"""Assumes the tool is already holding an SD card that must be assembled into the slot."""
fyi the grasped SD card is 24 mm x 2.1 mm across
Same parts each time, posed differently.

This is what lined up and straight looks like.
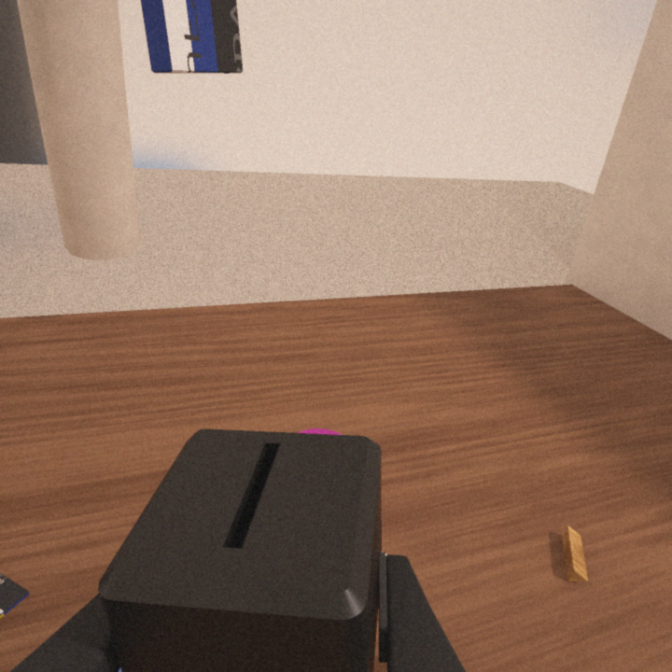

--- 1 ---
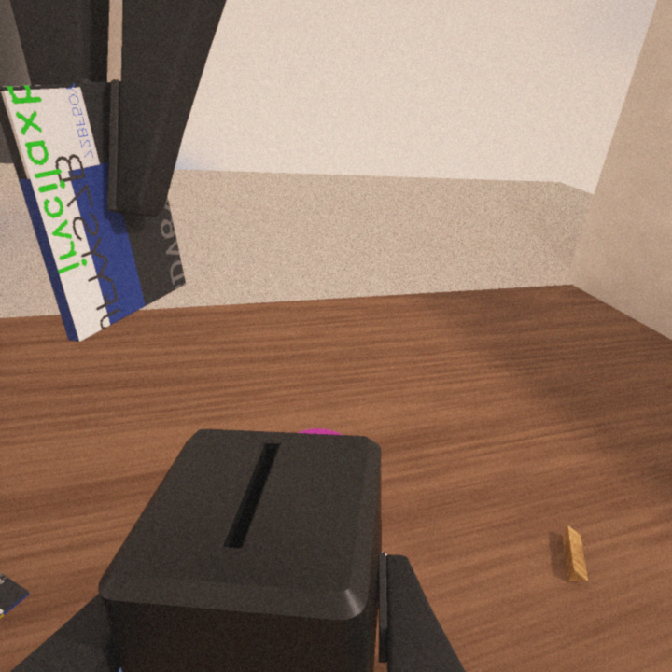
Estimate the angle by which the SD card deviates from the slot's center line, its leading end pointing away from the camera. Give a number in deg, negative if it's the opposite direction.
-2
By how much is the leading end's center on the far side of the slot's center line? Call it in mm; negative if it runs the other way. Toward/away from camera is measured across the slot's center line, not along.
15
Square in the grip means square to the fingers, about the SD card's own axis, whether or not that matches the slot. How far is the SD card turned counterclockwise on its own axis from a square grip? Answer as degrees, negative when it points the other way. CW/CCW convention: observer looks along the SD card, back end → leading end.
-9
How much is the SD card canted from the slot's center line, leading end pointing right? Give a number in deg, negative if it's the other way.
3
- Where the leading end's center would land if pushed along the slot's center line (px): x=161, y=449
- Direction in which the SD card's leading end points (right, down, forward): [0.09, 0.91, 0.40]
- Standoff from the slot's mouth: 26 mm

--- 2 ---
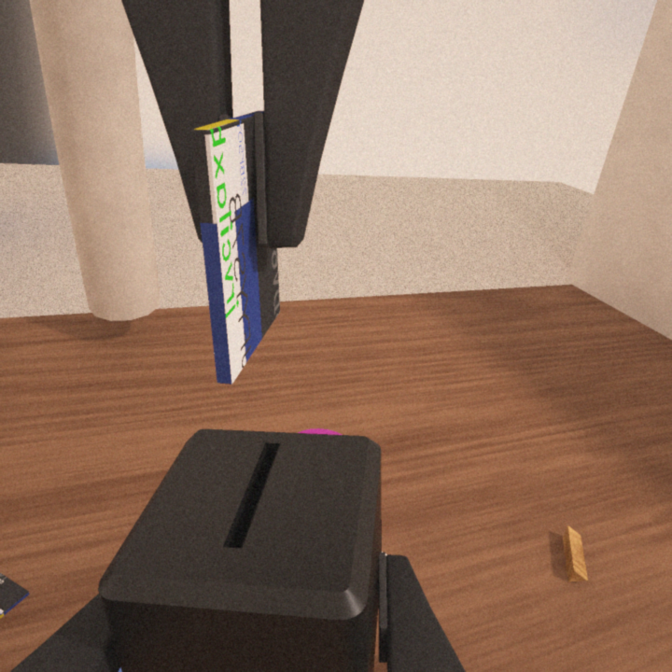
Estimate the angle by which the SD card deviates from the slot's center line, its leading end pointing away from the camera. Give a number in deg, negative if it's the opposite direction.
2
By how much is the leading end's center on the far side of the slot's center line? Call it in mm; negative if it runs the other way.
7
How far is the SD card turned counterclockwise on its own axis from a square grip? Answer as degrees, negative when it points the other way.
-3
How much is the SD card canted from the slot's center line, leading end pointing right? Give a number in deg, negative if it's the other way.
-2
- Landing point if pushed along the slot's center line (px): x=264, y=459
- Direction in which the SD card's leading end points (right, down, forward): [0.00, 0.90, 0.45]
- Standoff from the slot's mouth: 21 mm

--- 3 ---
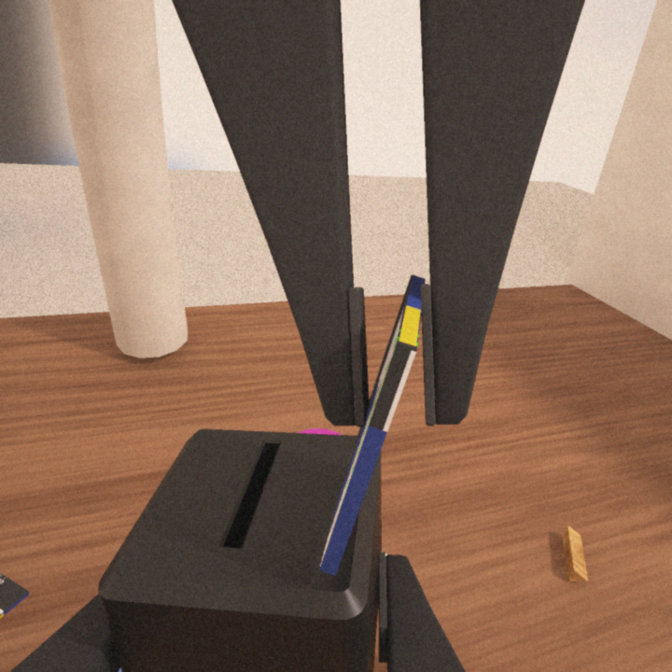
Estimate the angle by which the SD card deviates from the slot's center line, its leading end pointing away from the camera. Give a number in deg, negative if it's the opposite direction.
3
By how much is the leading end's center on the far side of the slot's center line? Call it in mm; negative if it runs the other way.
-10
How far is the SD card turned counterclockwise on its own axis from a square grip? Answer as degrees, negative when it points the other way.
-3
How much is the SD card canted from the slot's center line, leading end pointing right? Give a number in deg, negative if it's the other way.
-16
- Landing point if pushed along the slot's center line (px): x=343, y=523
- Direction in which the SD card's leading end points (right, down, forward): [-0.25, 0.88, 0.41]
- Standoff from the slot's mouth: 2 mm
